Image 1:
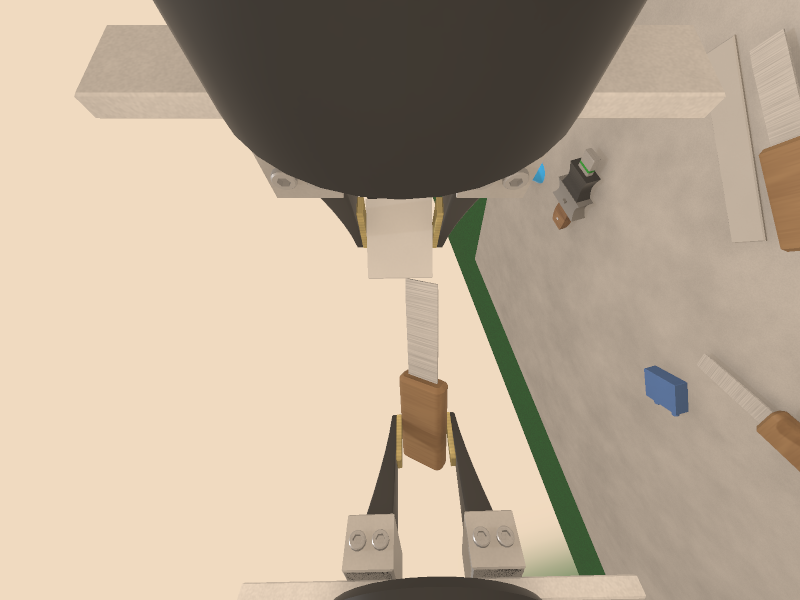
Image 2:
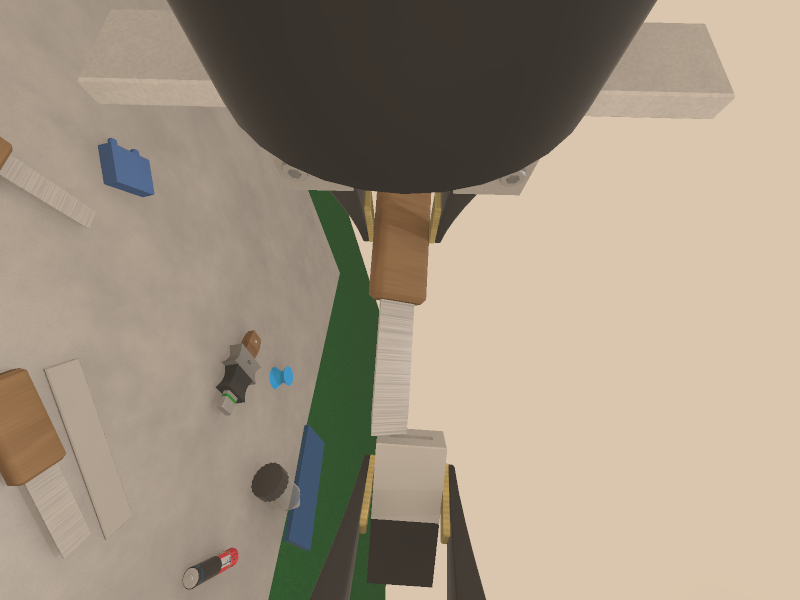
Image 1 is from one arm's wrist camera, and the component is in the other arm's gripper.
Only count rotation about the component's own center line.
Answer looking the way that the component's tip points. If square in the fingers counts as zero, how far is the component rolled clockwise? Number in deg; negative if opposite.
-30.9
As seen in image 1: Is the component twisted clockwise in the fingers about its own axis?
Yes
